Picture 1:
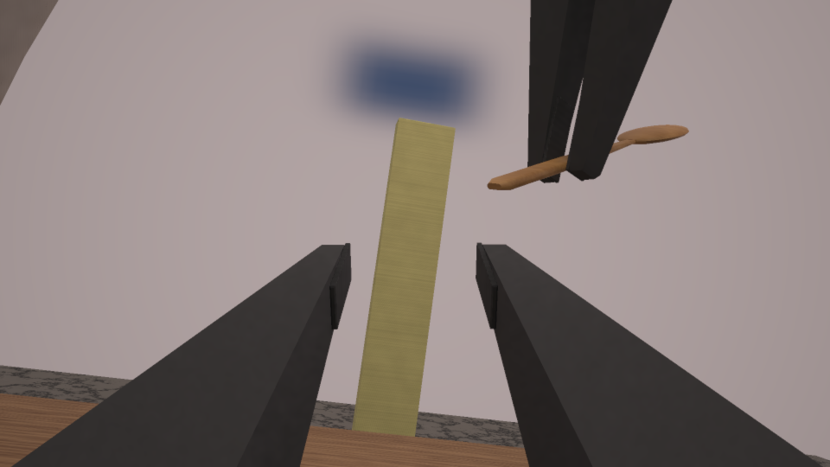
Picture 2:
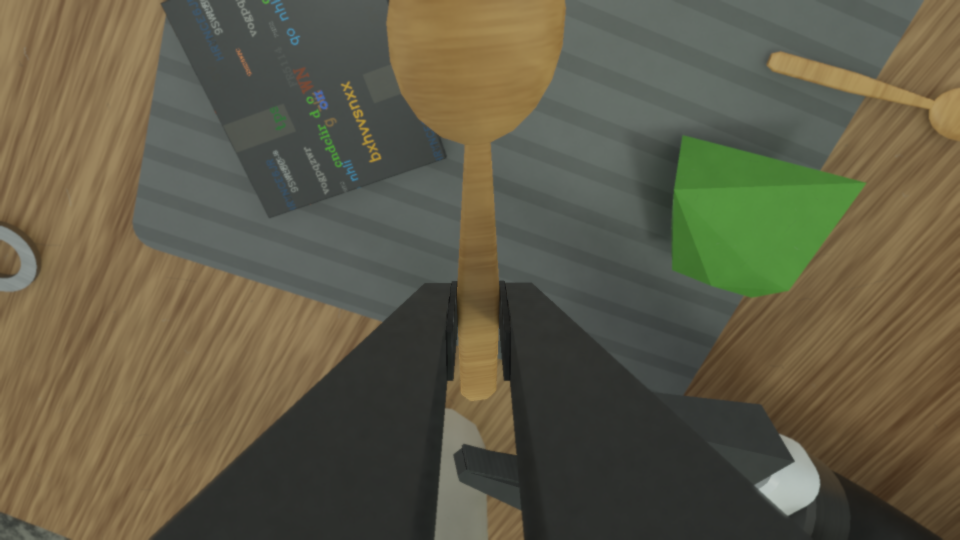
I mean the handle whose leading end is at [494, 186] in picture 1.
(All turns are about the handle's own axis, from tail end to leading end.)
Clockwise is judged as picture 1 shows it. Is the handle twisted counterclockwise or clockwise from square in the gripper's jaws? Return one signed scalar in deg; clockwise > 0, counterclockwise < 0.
8
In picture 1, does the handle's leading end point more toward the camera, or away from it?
Toward
